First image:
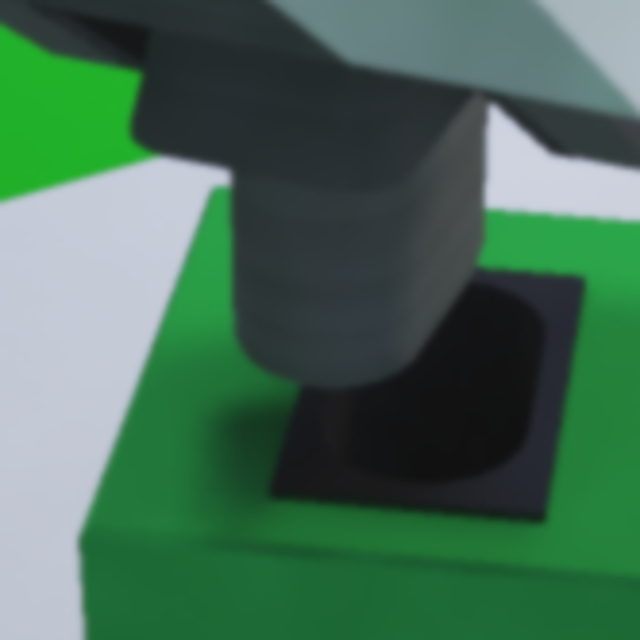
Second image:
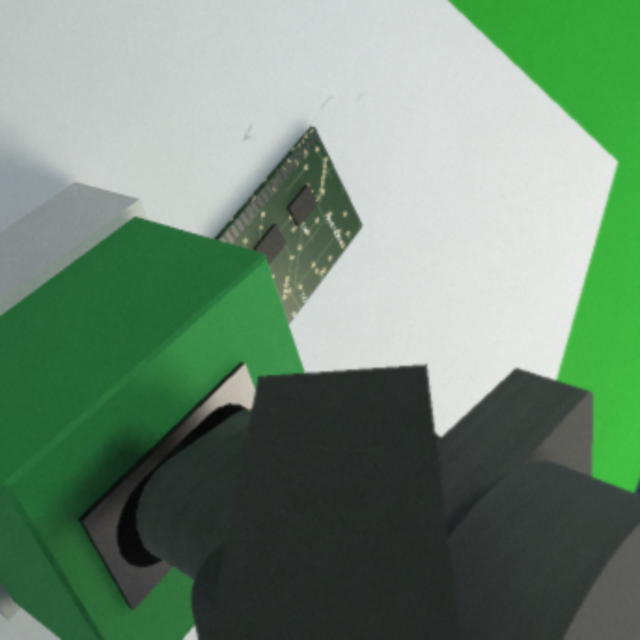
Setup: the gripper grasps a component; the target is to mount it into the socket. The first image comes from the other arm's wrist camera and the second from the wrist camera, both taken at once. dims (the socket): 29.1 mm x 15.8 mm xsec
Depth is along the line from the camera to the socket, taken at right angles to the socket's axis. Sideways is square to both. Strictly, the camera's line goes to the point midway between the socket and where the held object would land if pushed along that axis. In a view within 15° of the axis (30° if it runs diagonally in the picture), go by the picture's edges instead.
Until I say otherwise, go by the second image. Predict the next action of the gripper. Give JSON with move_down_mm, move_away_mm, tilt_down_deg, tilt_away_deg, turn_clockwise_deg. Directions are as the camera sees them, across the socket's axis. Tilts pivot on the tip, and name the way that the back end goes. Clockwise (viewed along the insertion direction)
{"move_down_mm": 2.0, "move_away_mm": 5.5, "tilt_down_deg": 0, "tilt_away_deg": 0, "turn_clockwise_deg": -13}
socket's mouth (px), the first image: (436, 376)
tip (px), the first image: (361, 296)
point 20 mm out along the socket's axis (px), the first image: (441, 148)
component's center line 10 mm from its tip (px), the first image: (362, 181)
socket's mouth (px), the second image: (191, 482)
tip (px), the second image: (208, 475)
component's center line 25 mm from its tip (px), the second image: (338, 543)
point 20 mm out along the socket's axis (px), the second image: (285, 533)
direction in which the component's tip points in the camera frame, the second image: [-0.78, -0.16, 0.61]
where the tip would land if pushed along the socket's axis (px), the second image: (176, 459)
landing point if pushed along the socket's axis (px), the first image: (361, 373)
